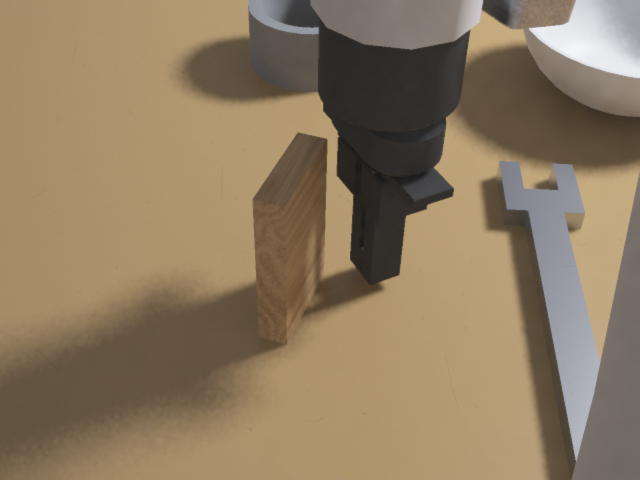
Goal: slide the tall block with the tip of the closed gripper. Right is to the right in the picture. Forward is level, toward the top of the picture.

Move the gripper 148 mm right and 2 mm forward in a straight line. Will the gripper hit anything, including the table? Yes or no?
Yes
